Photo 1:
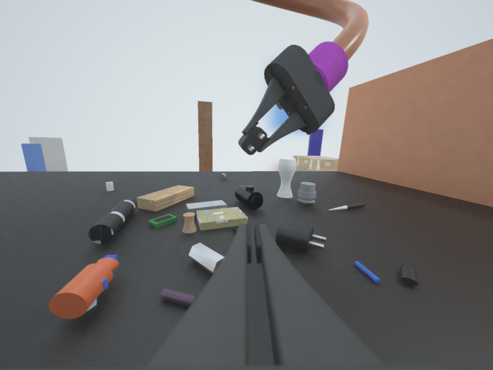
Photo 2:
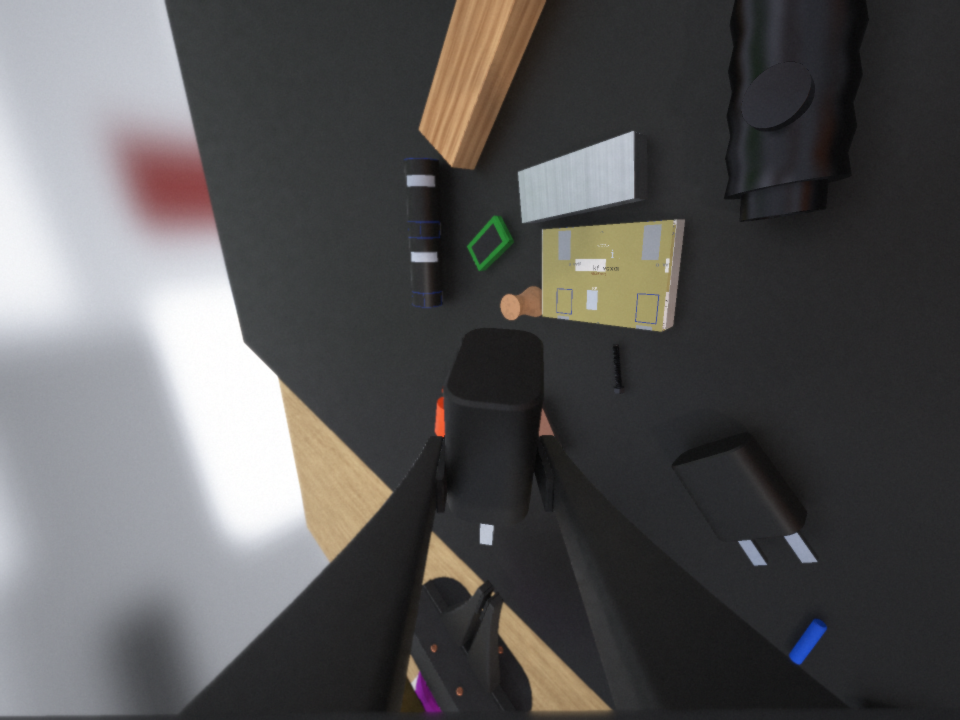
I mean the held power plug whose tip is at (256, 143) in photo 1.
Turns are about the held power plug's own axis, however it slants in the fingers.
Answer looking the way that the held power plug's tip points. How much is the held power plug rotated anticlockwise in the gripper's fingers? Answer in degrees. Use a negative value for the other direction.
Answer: -8
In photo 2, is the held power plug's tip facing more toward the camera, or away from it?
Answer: away
